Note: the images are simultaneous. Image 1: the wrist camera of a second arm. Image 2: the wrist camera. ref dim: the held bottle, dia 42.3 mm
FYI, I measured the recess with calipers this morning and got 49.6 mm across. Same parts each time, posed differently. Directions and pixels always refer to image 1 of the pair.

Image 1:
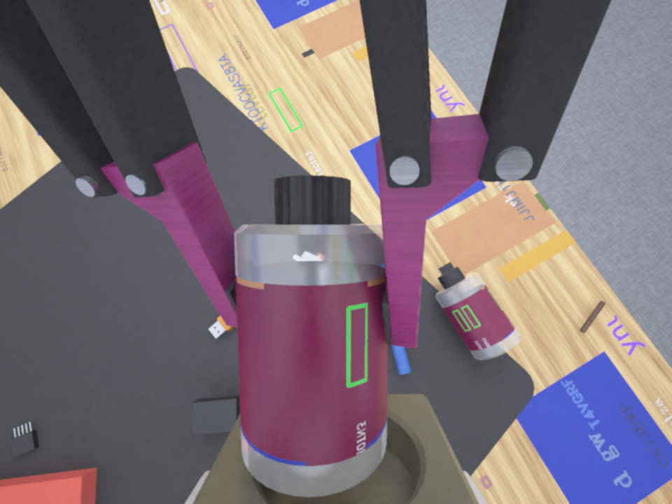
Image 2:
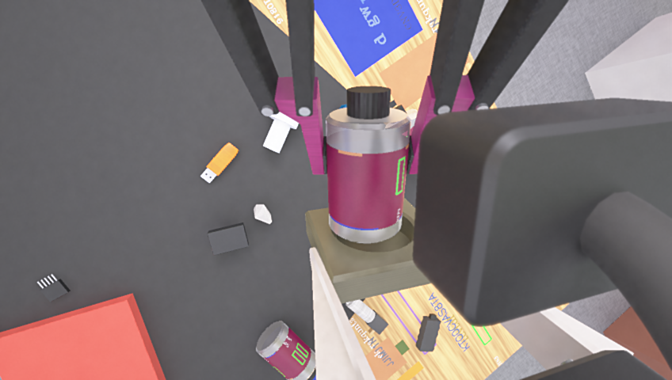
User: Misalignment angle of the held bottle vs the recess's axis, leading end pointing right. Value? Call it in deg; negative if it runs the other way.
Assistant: 0
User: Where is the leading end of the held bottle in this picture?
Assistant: (315, 440)
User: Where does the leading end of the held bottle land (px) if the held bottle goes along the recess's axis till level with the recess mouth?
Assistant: (315, 452)
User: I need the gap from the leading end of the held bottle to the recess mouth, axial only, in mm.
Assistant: 4.0 mm

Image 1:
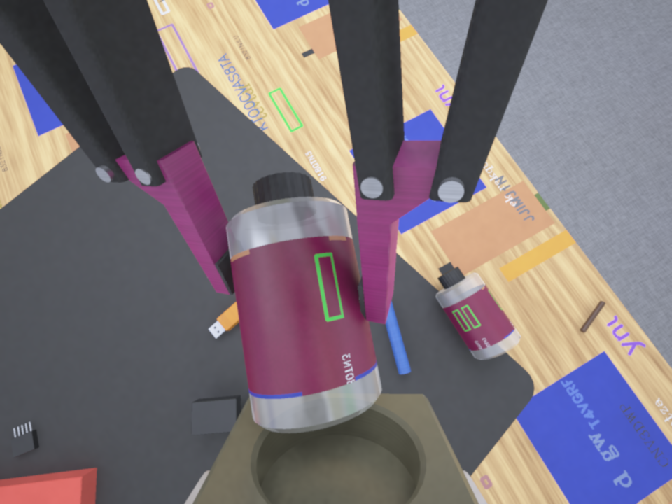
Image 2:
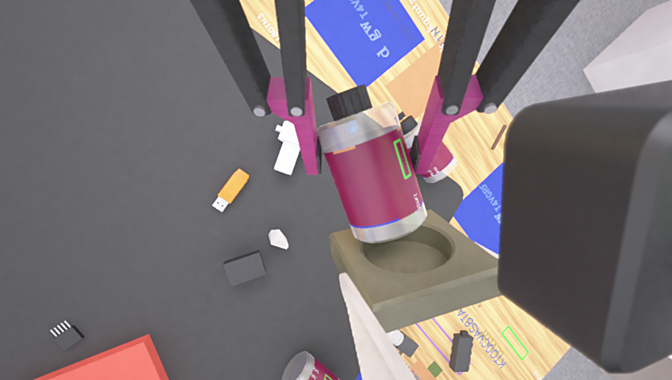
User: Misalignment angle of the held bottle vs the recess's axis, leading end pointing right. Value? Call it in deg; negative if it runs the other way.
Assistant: 10
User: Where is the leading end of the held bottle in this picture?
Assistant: (319, 404)
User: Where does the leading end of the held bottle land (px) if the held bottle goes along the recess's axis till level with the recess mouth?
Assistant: (319, 431)
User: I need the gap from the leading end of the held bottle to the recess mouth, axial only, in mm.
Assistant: 9.7 mm

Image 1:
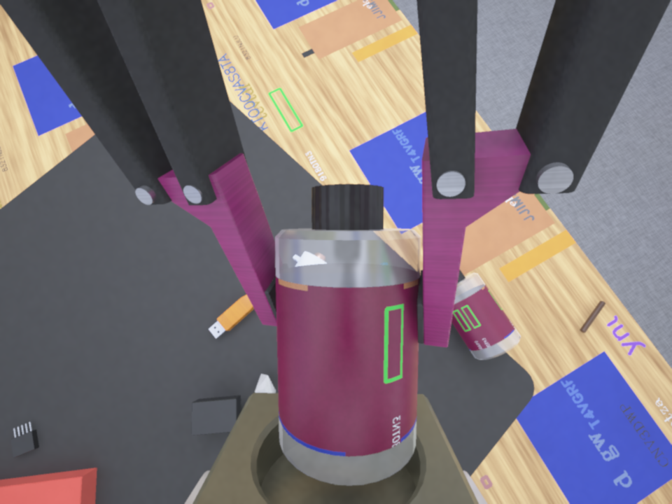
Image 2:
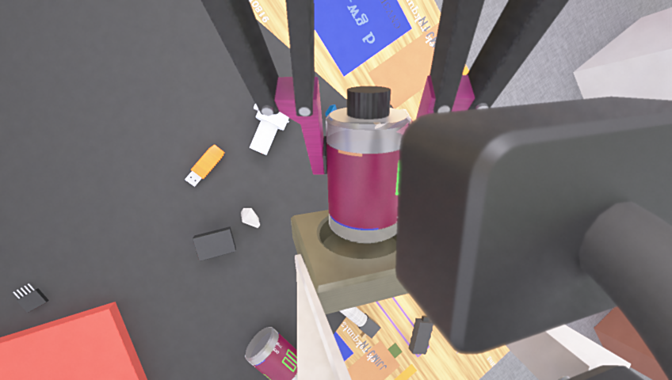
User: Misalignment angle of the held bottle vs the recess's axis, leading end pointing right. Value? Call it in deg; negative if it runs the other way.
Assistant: 0
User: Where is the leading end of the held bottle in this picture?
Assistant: (347, 433)
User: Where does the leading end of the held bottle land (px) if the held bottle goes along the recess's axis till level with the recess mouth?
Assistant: (347, 441)
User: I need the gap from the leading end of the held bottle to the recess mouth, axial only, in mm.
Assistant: 2.6 mm

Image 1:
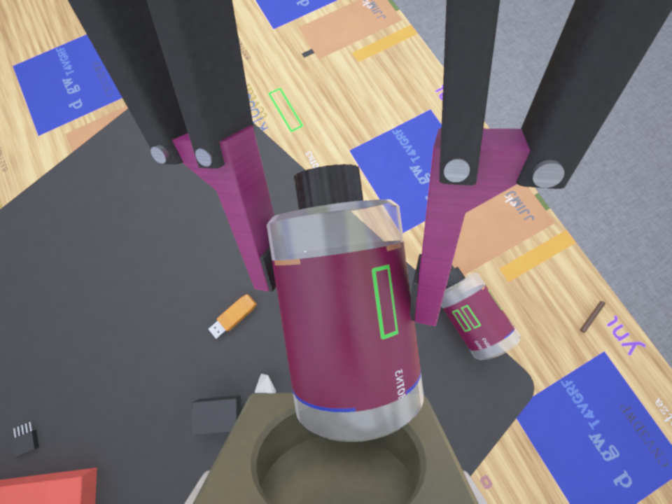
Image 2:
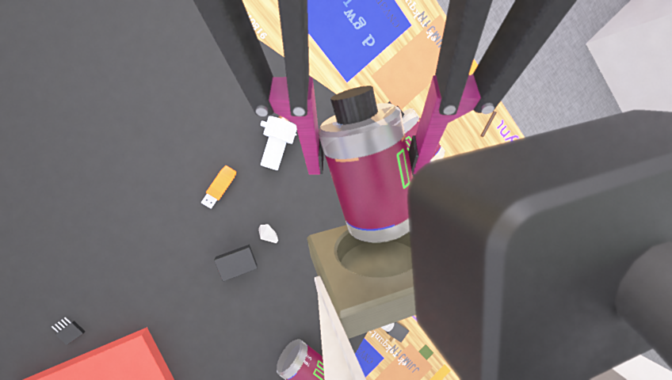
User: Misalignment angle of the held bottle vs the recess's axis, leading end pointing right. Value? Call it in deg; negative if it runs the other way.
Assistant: 8
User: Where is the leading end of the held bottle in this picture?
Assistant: (359, 402)
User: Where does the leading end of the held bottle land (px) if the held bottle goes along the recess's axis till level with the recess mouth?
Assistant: (359, 428)
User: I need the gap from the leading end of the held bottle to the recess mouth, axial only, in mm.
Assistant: 9.2 mm

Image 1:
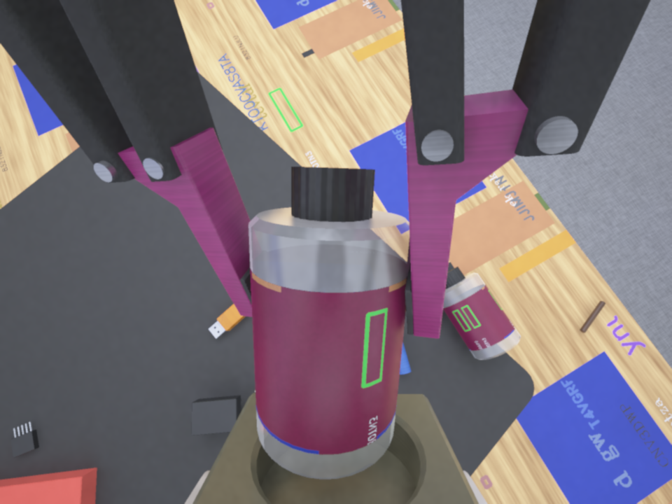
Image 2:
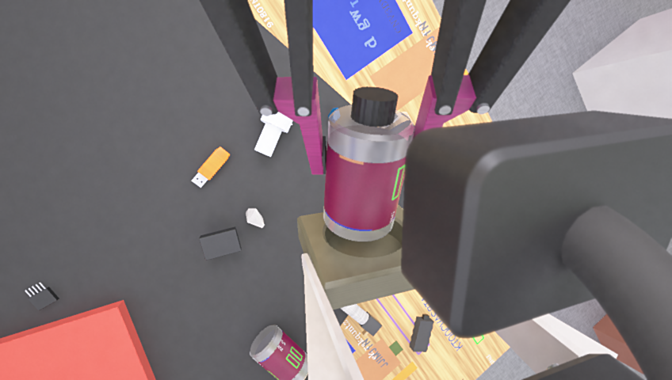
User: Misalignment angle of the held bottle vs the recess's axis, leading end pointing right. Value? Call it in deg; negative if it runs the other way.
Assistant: -2
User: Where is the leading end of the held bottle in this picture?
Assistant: (326, 418)
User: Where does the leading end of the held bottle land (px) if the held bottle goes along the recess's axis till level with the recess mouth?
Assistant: (326, 440)
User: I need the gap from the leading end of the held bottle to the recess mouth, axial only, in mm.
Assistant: 7.3 mm
